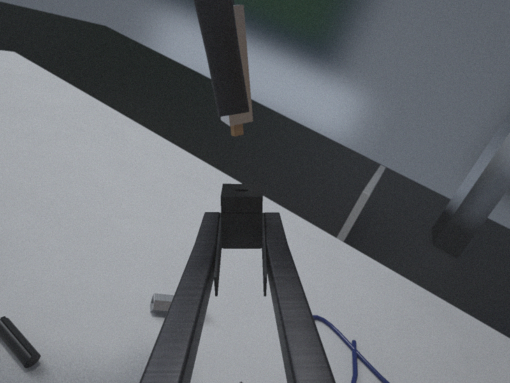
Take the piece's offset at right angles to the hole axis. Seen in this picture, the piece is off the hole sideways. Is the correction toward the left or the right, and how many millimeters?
Toward the right, 1.4 mm
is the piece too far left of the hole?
yes
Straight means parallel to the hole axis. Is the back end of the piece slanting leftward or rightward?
It slants leftward.
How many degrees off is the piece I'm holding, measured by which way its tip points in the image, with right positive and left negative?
5°
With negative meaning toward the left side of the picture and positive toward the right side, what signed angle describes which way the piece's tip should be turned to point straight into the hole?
-5°
